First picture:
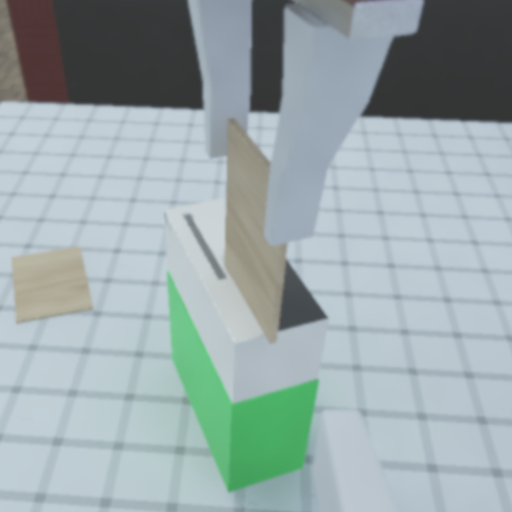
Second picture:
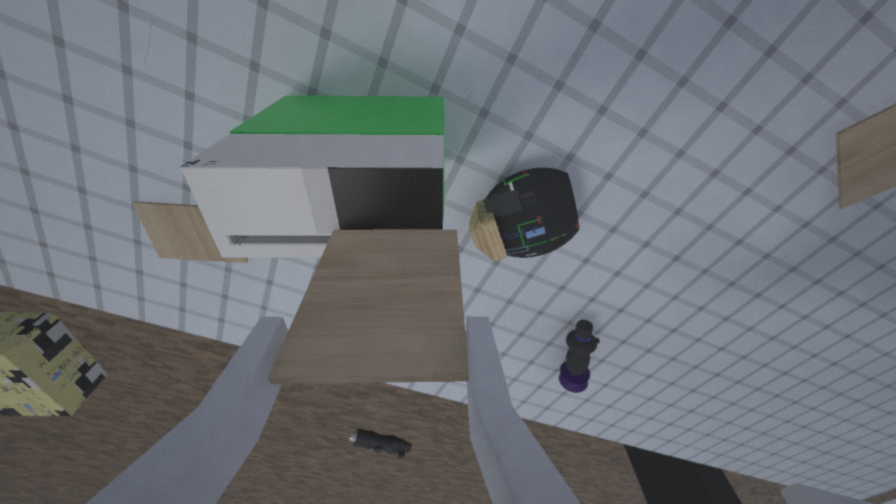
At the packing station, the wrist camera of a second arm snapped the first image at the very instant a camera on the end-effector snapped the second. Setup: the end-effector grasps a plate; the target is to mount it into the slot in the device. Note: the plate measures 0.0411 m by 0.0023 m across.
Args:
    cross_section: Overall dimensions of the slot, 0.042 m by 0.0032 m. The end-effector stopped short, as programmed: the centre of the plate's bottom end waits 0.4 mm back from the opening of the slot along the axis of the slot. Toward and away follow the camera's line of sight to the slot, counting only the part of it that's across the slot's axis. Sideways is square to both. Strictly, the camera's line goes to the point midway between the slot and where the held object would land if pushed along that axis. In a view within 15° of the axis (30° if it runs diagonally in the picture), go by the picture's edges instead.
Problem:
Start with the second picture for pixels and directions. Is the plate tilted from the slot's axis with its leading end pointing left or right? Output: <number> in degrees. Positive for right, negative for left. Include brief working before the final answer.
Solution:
Leading end at [395, 232]
50 mm back along its center line: [373, 354]
If it were straight, that would be at [371, 354]
The difference has a component of 2.0 px right
At about 4.47 px/mm, that's 2.0 / 4.47 = 0.4 mm
Its tail end leans asin(0.4 / 50) = 0° that way
So: 0

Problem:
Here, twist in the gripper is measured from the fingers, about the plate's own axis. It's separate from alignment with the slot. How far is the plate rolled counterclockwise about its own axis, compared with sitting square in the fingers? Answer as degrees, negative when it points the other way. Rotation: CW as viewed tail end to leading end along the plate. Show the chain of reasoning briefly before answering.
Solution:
Across its leading end, its midline runs from [333, 232] to [457, 232]
Square in the fingers, that would run from [333, 232] to [457, 232]
So it's rolled about 0°
So: 0

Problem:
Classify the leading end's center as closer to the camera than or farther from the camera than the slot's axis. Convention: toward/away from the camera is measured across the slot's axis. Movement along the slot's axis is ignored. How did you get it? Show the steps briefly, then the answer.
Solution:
The second picture: leading end at [395, 232], slot at [292, 240]
The first picture: leading end at [248, 301], slot at [203, 243]
Let g be the gap along the axis, d the offset away from the second picture's camera, and s the offset to the right in the second picture
s ≈ 30.0 mm
In the second picture it looks -18.4 mm out along the axis: 0.64 g + 0.75 d - 0.14 s = -18.4
In the first picture it looks 15.0 mm across the axis (right is positive): -0.99 d - 0.14 s = 15.0
Solving: g = 0.5 mm, d = -19.4 mm
So: Closer
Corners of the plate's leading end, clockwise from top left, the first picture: [224, 265], [229, 263], [276, 342], [270, 344]
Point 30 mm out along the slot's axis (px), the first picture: [203, 173]
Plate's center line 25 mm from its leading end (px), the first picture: [252, 242]
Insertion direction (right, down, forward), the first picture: [-0.01, 0.73, 0.69]
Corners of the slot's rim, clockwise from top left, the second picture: [228, 236], [353, 236], [354, 244], [231, 244]
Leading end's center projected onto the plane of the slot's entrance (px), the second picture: [395, 231]
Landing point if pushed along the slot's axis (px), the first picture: [248, 302]

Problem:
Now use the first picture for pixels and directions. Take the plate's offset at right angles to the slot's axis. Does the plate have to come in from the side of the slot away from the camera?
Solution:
No

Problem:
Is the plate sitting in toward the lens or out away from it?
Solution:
in
